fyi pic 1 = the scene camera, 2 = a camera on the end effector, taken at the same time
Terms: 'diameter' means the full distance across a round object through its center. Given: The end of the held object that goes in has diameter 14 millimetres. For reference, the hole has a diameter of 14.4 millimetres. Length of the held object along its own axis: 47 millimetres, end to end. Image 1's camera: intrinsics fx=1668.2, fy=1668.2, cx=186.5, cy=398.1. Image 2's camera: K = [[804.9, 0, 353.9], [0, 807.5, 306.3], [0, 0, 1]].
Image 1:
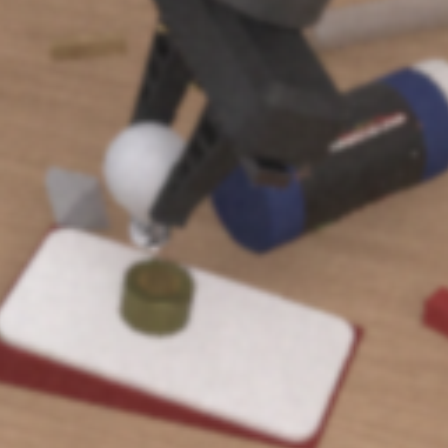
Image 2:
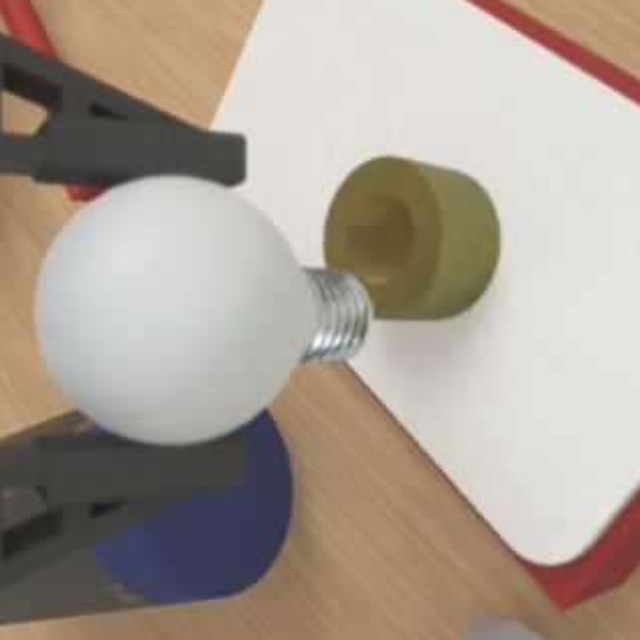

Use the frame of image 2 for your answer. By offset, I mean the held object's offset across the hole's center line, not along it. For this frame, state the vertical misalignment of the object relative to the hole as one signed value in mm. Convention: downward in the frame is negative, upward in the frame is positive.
-12.3 mm
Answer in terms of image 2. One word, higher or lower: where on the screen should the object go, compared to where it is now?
higher
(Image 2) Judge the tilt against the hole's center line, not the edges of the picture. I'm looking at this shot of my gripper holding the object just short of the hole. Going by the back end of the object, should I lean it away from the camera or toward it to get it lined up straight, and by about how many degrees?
Away from the camera, 9°
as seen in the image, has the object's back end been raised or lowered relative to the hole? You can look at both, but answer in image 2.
it's been raised.
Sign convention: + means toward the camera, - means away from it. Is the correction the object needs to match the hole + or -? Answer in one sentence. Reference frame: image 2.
The correction is -.
